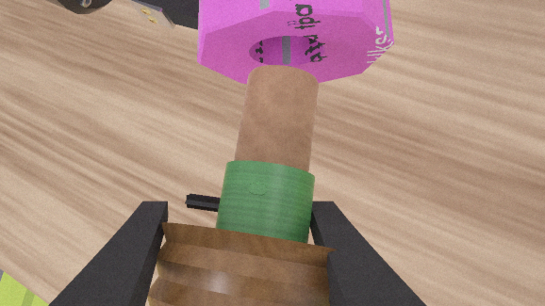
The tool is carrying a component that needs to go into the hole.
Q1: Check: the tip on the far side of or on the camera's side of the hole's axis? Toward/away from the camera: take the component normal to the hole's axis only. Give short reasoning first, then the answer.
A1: Tip at [283, 78], hole at [286, 52]
Gap along the axis ≈ 10.1 mm
Pushed straight in, it lands at [282, 44]
Its miss has a component of 8.0 px towards the camera
Scale that way ≈ 1.46 px/mm
Offset = 8.0 / 1.46 = 5.5 mm
Answer: camera's side
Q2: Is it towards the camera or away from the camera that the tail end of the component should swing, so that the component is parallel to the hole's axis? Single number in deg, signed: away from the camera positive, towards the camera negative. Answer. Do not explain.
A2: 1
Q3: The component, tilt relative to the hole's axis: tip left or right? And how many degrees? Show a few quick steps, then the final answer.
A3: Tip at [283, 78]
50 mm back along its center line: [255, 277]
If it were straight, that would be at [289, 280]
The difference has a component of 34.4 px left
At about 4.33 px/mm, that's 34.4 / 4.33 = 7.9 mm
Its tail end leans asin(7.9 / 50) = 9° that way, so its tip points right
Answer: right, 9°
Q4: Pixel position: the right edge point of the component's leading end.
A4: [317, 82]
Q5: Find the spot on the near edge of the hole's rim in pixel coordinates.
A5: [286, 35]
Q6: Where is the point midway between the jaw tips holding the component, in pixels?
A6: [238, 208]
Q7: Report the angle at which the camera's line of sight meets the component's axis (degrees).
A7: 69°
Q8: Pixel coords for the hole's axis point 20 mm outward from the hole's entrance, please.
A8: [288, 119]
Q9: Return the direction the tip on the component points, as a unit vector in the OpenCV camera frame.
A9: [0.16, -0.93, 0.34]
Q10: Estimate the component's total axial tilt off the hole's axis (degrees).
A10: 9°
